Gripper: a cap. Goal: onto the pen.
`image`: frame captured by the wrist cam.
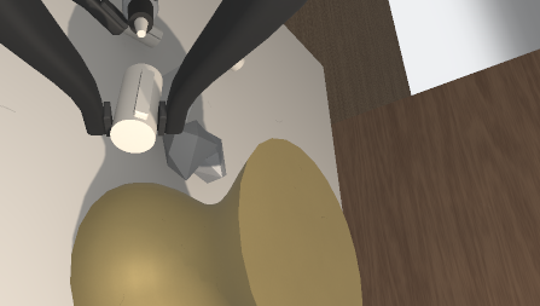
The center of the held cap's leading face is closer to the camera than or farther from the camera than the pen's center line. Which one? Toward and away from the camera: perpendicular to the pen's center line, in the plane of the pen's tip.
farther

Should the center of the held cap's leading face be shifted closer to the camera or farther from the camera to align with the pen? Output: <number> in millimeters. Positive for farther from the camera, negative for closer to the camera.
-4.4

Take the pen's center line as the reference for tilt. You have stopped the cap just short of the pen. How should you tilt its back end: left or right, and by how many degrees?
Right, 7.5°

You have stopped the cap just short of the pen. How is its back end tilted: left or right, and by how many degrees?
Left, 7.5°

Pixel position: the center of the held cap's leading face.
[142, 80]

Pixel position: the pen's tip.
[141, 33]

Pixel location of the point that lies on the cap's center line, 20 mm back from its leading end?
[136, 115]

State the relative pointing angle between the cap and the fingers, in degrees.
66.1

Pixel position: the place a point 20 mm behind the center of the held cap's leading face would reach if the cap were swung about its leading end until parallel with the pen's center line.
[144, 116]

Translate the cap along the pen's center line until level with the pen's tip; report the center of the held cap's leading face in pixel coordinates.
[141, 43]
